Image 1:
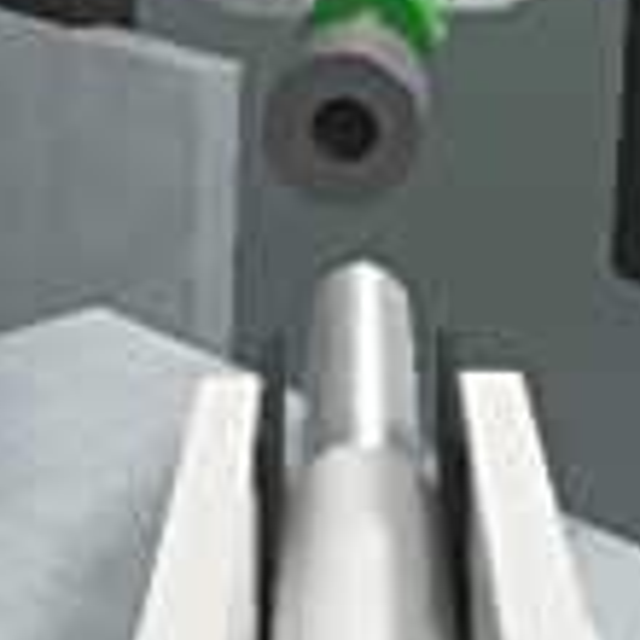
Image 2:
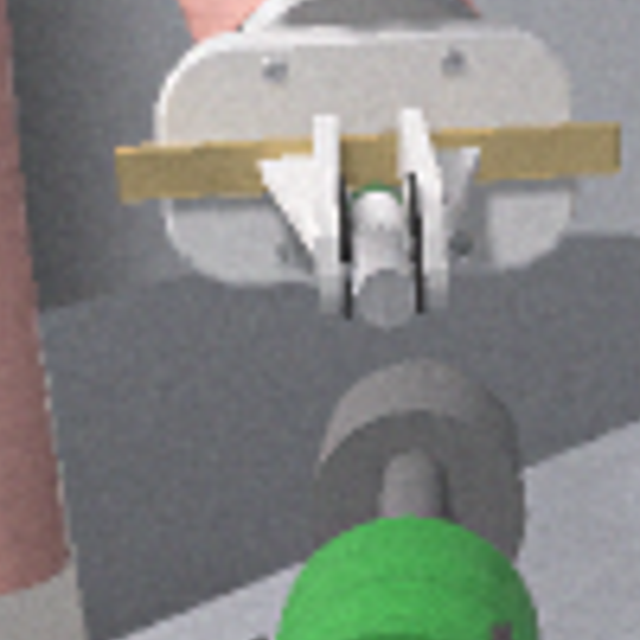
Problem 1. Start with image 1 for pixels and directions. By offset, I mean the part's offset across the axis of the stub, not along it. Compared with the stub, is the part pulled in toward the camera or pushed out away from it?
Pushed out

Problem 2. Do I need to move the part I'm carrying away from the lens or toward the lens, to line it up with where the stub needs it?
I need to move it toward the lens.

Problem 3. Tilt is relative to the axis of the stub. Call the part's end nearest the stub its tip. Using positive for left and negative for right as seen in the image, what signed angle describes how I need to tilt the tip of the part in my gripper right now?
-3°

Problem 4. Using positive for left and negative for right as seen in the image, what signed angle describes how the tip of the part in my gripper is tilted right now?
3°

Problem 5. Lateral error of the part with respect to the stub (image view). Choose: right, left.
Left

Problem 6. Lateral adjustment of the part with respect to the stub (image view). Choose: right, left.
Right
